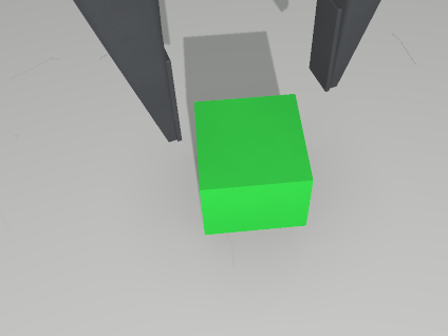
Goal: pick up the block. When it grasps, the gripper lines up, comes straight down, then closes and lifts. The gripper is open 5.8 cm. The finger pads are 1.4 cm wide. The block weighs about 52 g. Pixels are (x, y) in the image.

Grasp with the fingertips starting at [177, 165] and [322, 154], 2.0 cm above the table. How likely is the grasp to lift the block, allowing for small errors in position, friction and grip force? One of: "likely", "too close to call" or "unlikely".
likely
